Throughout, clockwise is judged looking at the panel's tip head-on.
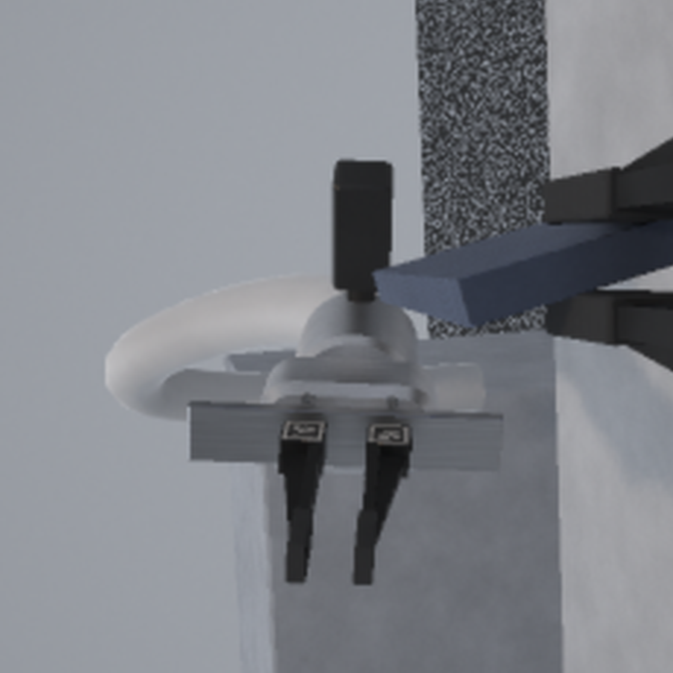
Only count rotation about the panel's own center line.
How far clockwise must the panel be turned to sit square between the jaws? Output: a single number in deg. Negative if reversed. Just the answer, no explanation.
-15
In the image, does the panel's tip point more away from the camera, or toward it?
away
